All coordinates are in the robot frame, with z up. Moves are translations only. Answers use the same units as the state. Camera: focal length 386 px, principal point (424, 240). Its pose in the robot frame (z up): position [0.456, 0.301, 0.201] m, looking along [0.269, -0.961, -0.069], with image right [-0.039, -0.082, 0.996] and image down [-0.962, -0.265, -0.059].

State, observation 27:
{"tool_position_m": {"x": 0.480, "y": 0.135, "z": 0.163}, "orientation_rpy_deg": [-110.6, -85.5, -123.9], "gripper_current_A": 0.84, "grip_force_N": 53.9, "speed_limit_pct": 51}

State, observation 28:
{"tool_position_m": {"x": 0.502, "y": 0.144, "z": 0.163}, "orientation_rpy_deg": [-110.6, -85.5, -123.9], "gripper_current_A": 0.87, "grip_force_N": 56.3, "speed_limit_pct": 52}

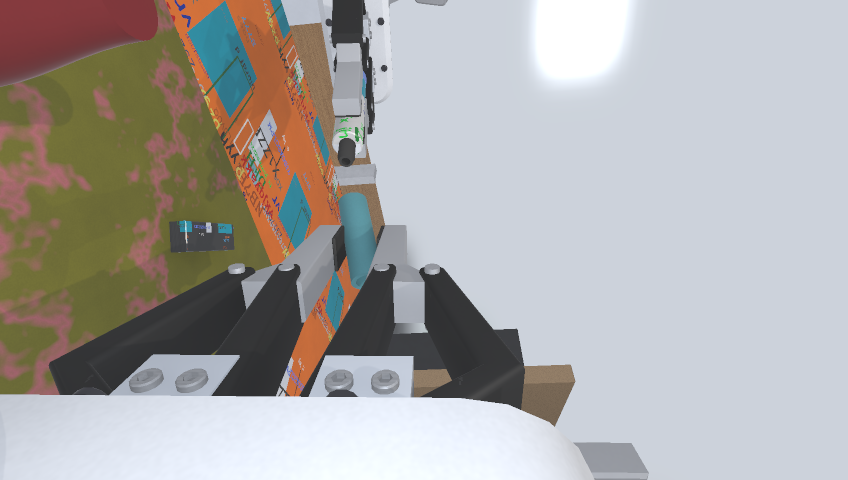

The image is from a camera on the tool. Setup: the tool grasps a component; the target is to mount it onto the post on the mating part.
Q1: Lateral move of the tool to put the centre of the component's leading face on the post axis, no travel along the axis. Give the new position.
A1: {"x": 0.503, "y": 0.147, "z": 0.159}
